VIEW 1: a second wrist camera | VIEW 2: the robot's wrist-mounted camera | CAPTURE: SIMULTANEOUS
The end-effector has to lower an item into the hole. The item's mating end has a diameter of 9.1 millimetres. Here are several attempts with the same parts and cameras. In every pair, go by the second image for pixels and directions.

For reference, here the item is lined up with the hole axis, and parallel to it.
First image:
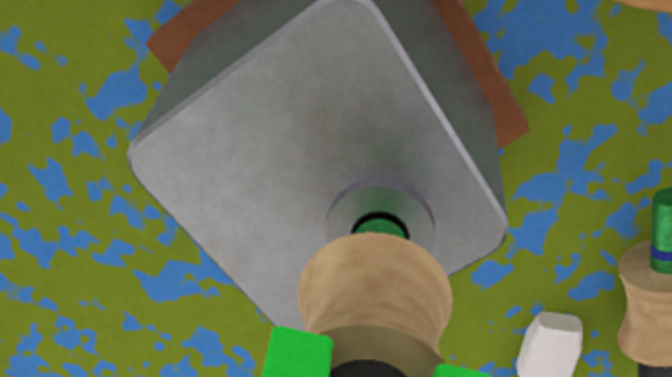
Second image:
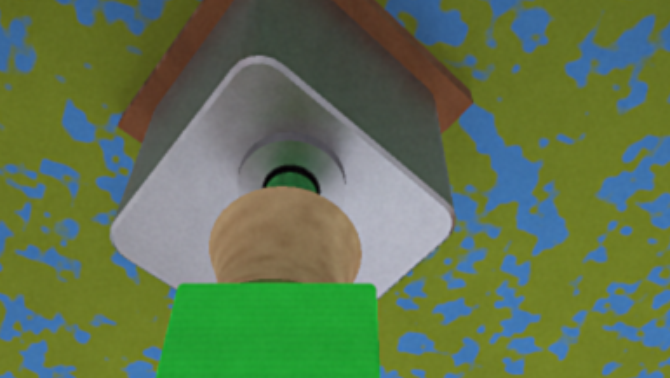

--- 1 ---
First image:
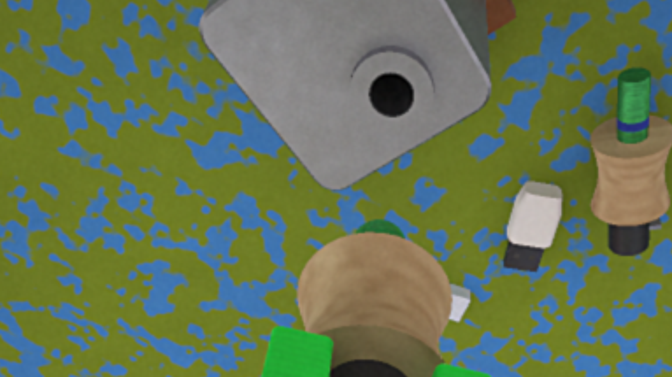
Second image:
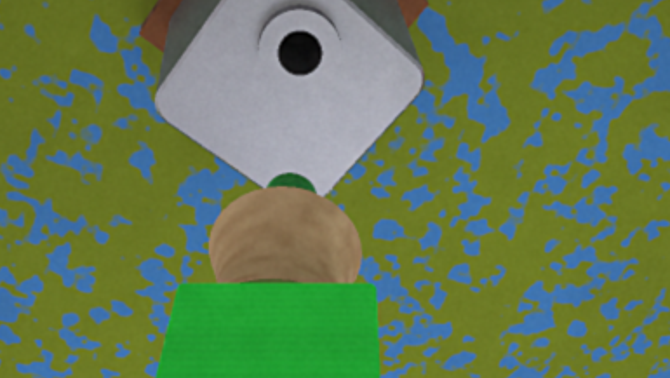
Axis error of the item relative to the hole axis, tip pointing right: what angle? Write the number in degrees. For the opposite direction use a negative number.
+5

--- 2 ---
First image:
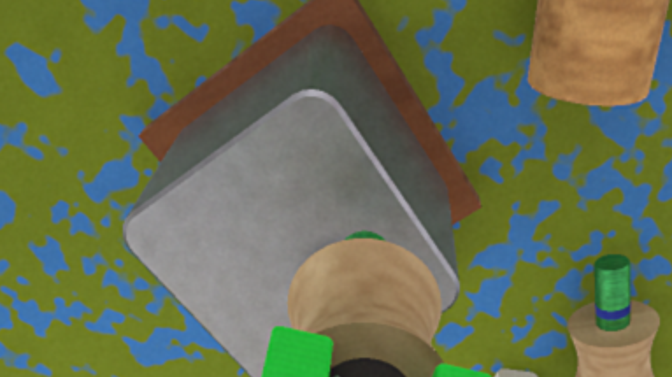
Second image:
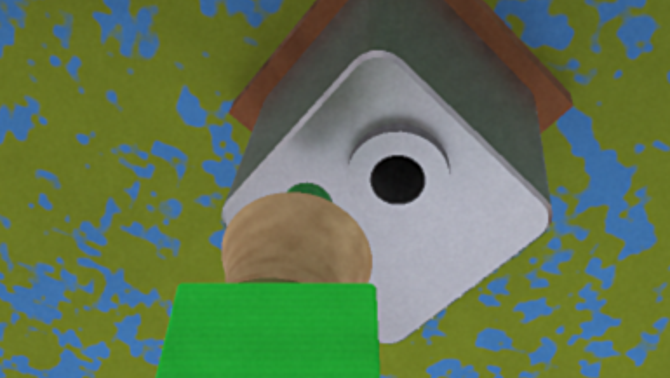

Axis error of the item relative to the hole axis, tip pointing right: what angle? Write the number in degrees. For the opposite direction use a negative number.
-2

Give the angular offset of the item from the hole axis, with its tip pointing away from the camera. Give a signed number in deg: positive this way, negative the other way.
+3

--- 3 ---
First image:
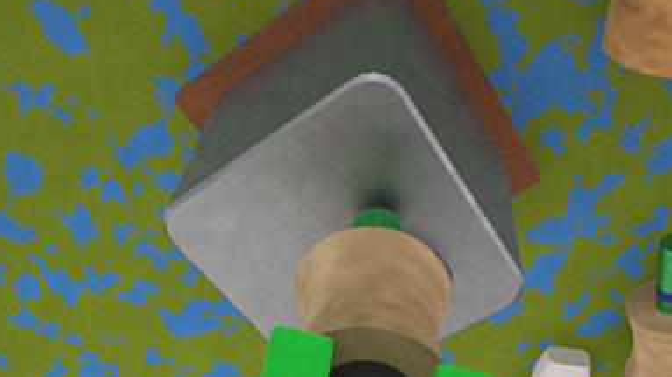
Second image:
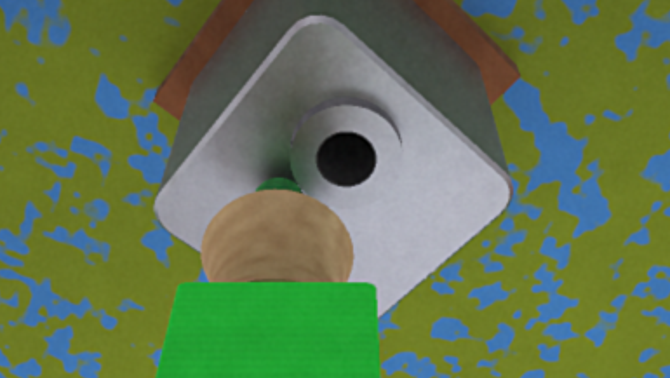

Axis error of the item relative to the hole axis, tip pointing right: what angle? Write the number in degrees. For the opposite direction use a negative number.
-3

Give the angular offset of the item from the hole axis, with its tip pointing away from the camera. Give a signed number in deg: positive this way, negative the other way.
+1

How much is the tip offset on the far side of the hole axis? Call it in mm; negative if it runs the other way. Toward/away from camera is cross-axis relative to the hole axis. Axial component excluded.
+8

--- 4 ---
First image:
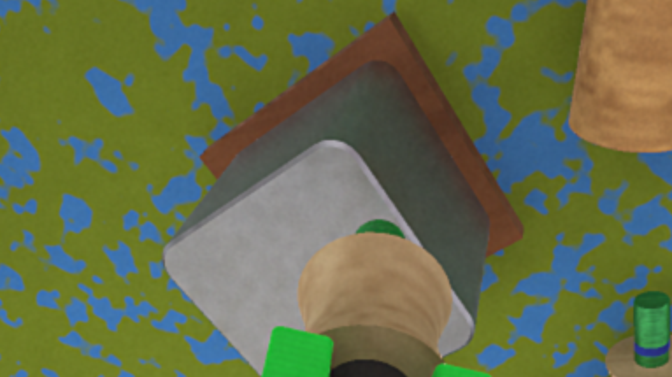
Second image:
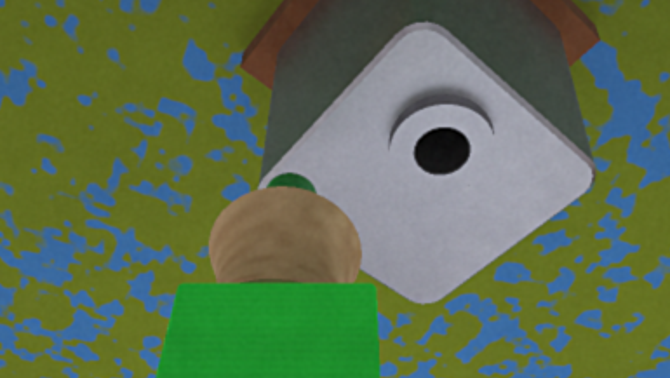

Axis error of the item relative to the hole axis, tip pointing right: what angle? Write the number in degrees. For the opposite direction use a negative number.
-1

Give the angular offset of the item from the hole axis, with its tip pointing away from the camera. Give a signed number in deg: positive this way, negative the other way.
+8

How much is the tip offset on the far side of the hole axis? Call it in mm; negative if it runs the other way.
+1
